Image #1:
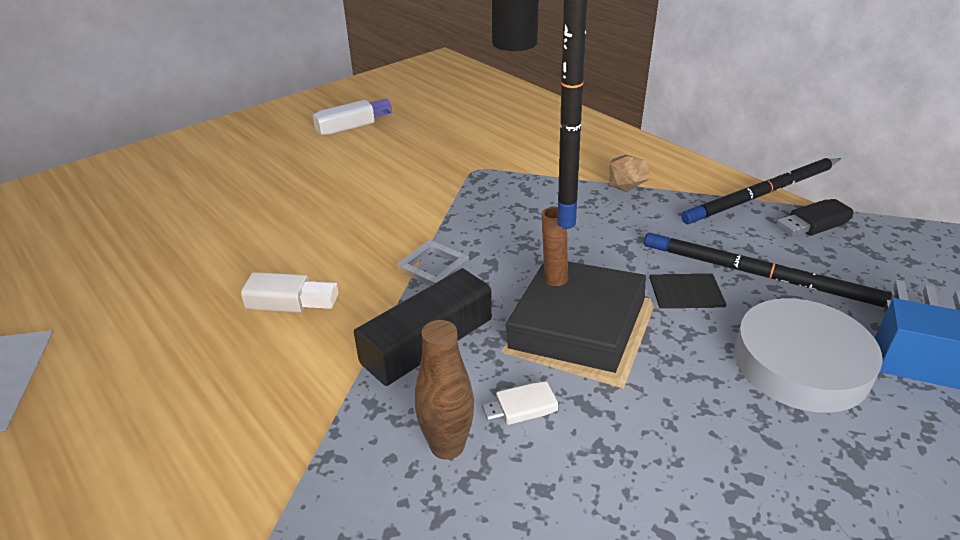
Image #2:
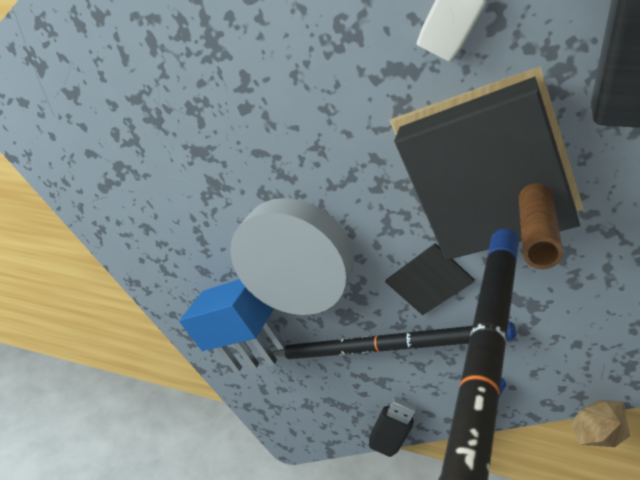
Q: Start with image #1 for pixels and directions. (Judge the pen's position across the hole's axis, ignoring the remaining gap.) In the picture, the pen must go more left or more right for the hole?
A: More left

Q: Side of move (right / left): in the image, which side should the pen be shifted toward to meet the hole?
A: Left

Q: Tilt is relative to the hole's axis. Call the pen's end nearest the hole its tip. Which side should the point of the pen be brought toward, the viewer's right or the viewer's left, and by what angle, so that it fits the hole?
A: The viewer's right, 3°

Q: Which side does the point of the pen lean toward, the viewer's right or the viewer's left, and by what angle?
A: The viewer's left, 3°

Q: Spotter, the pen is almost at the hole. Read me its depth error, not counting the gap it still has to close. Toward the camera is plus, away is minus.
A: +11 mm

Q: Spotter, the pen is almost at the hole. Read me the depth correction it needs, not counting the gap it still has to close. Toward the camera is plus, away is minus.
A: -11 mm

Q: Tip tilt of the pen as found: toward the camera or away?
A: As found, the tip is tilted 5° away from the camera.

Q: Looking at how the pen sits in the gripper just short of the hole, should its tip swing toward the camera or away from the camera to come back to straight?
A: Its tip should swing 5° toward the camera.

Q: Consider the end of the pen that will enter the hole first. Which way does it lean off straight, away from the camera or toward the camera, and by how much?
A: Away from the camera, 5°
